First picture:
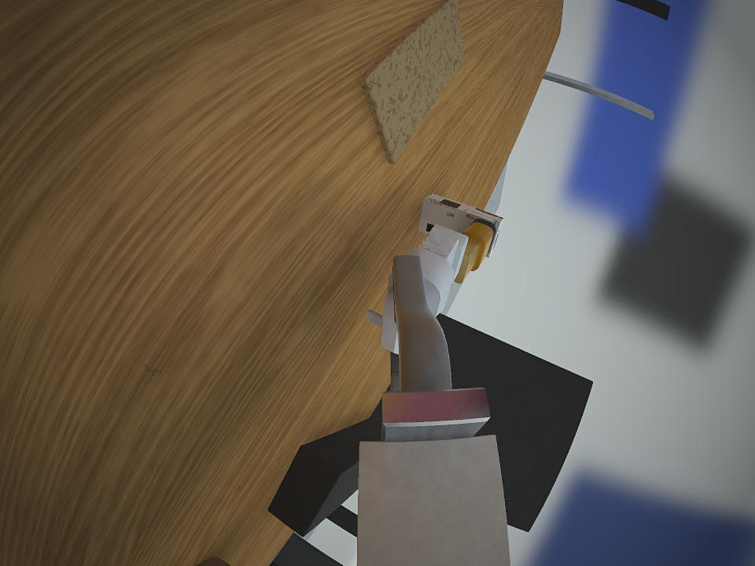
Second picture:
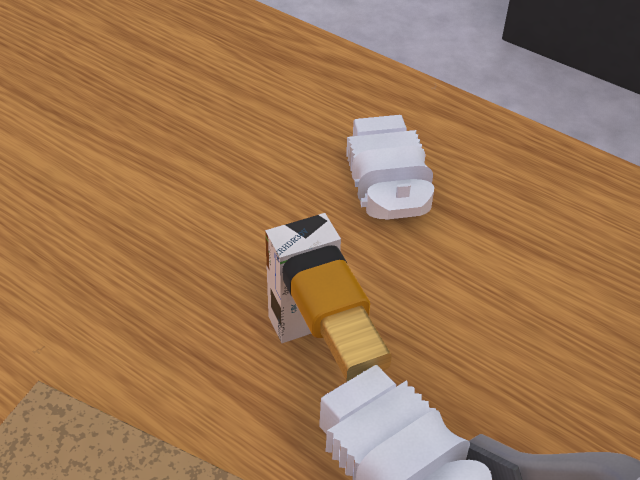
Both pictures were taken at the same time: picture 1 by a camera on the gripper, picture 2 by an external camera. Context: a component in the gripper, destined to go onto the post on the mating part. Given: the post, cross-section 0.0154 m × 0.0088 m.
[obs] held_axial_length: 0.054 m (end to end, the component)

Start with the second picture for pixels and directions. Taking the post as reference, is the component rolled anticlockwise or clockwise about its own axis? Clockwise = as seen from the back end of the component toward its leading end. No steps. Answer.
clockwise
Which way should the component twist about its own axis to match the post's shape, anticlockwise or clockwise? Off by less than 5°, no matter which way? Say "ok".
ok
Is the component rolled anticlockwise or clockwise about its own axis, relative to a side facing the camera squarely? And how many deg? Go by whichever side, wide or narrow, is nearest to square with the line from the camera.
clockwise, 27°
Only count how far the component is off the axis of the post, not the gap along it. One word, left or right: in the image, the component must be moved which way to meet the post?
right
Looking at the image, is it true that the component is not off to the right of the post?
Yes
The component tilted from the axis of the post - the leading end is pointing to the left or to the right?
left
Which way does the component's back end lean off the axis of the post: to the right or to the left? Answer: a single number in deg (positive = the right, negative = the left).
14
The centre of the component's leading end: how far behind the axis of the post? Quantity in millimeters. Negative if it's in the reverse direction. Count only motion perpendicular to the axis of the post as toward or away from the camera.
3.2
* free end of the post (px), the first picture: (457, 267)
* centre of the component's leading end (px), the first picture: (447, 249)
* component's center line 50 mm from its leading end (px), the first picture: (394, 330)
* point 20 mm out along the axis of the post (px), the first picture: (441, 286)
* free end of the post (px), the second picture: (369, 367)
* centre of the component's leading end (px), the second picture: (347, 395)
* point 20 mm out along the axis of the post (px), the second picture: (398, 419)
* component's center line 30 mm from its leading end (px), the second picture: (411, 463)
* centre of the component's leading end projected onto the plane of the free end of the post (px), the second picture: (343, 387)
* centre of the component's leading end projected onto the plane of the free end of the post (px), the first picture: (449, 247)
